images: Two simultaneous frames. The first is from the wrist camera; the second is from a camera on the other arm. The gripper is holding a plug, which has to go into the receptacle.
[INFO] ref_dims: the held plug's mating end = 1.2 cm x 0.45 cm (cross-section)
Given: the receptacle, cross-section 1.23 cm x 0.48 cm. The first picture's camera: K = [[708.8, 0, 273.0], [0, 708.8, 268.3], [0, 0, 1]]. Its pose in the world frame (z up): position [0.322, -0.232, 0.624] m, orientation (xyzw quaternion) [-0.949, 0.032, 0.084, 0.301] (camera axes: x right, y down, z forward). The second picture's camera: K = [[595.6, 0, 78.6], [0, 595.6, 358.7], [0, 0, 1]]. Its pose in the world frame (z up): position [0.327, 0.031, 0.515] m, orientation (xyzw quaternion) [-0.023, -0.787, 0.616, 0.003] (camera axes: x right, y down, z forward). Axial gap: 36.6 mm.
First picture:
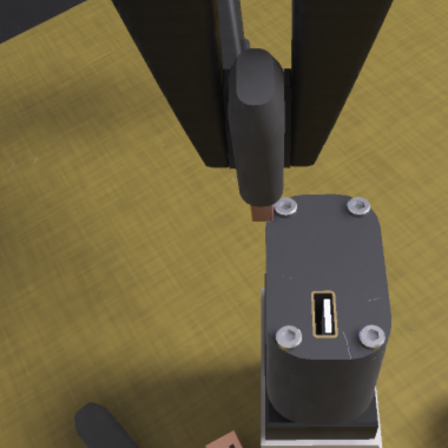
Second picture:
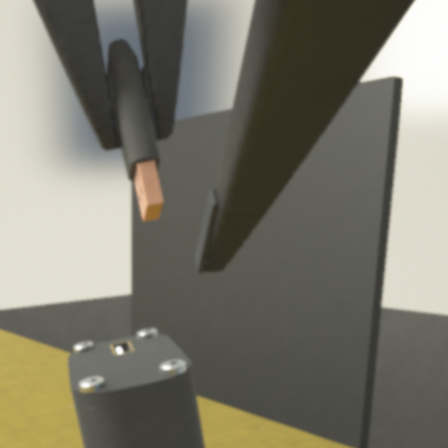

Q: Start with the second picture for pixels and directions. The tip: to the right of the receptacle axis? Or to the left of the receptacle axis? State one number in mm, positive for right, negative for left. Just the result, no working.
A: +15.5
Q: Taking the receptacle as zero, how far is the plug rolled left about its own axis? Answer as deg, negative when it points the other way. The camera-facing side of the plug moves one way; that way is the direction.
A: 0
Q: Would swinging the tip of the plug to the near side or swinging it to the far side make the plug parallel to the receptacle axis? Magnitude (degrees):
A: far side, 21°
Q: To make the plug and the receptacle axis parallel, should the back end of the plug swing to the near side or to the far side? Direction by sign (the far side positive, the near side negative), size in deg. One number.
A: -21
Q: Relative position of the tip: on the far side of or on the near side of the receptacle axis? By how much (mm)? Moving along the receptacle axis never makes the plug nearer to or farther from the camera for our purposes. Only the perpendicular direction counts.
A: near side, 5.2 mm
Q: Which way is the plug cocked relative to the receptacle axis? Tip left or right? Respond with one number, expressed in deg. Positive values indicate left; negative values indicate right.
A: -2
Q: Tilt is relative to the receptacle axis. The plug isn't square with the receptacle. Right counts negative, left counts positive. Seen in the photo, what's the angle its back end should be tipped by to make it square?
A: -2°
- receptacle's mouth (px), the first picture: (324, 313)
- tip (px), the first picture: (262, 194)
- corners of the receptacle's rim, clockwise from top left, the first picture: (313, 293), (332, 293), (335, 335), (315, 335)
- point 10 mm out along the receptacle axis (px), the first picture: (326, 291)
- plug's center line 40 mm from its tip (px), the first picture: (256, 103)
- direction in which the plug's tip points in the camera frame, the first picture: [0.01, 0.25, 0.97]
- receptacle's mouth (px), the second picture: (122, 347)
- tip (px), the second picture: (153, 212)
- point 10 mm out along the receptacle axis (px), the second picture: (115, 315)
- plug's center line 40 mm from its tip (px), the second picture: (123, 76)
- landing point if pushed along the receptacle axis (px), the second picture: (175, 342)
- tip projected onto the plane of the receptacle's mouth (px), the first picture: (264, 290)
